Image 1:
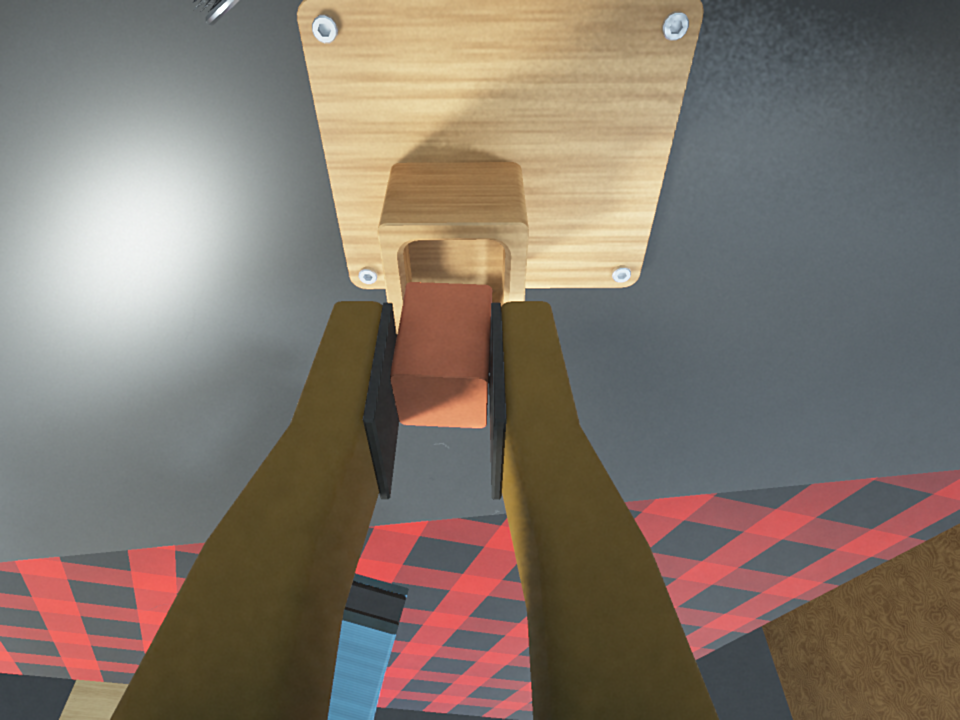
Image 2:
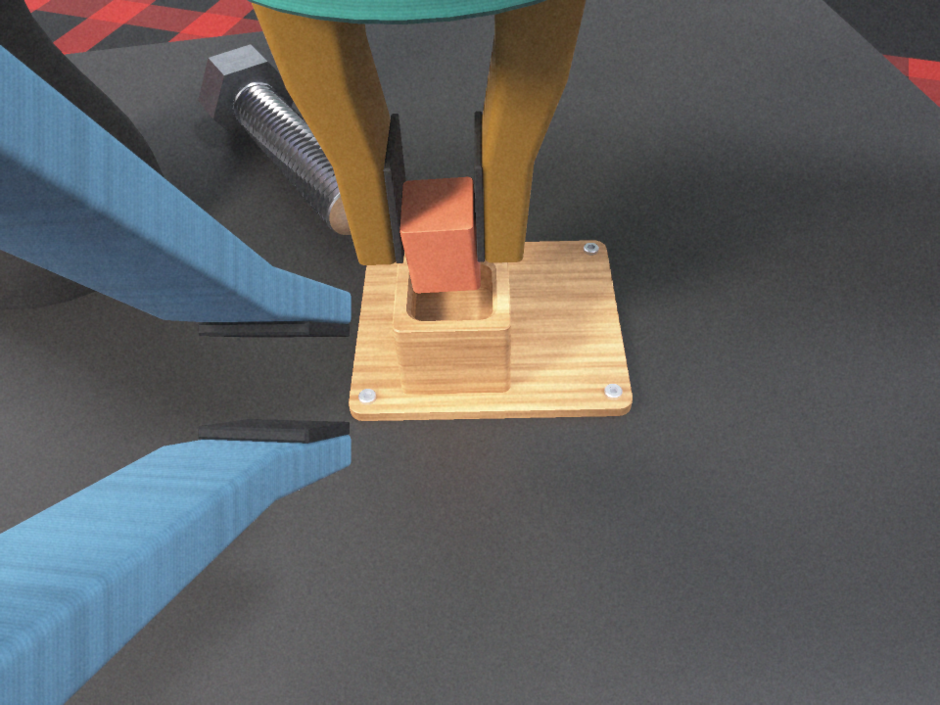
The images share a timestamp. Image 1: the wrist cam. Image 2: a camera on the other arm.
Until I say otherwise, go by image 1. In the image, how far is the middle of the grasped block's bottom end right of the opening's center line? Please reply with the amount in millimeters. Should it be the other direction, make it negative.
-0.8

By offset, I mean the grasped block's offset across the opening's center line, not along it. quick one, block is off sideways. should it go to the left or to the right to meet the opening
to the right

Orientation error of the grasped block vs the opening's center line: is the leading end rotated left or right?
right

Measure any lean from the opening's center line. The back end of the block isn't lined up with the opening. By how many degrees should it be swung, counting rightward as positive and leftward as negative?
+3°

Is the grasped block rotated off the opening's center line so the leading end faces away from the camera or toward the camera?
toward

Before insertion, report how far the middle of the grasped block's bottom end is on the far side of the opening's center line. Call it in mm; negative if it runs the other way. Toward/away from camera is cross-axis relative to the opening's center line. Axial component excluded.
0.5

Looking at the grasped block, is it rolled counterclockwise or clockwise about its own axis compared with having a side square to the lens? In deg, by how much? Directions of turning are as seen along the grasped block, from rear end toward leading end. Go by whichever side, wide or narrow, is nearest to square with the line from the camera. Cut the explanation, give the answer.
counterclockwise, 6°
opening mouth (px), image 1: (455, 284)
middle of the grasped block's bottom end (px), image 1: (450, 311)
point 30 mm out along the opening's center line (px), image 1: (451, 383)
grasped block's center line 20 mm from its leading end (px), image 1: (442, 388)
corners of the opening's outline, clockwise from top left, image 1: (400, 243), (506, 242), (503, 321), (410, 321)
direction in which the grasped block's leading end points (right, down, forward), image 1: [0.05, -0.80, 0.60]
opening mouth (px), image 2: (452, 288)
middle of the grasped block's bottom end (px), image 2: (447, 266)
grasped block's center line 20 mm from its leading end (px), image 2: (438, 213)
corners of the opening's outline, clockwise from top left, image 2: (414, 262), (491, 260), (493, 316), (410, 318)
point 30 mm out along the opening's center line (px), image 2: (446, 201)
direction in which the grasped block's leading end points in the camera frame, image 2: [0.09, 0.56, 0.82]
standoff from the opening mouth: 8.8 mm
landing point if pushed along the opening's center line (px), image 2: (449, 289)
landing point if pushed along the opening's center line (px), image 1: (451, 286)
